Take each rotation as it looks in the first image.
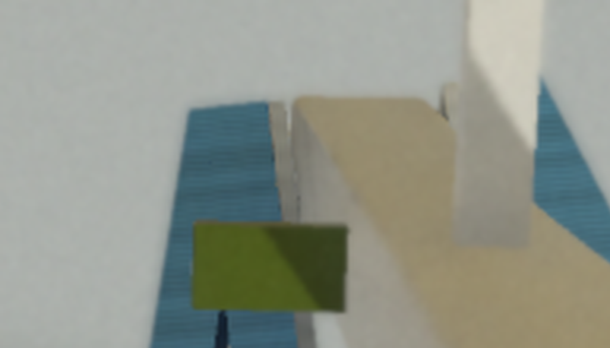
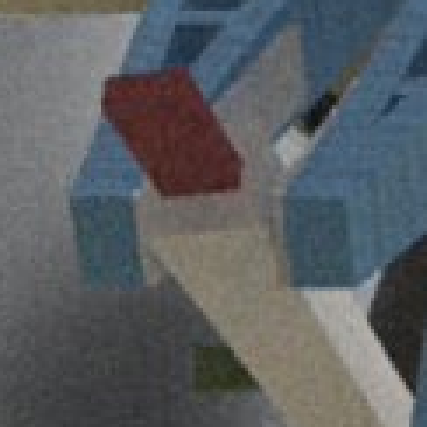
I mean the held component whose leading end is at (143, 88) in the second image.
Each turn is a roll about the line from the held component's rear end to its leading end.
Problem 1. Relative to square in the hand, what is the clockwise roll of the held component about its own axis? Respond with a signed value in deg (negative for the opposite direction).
7
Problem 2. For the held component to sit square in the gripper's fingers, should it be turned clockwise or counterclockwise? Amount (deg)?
Counterclockwise, 7 deg
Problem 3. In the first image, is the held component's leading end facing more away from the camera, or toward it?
Away
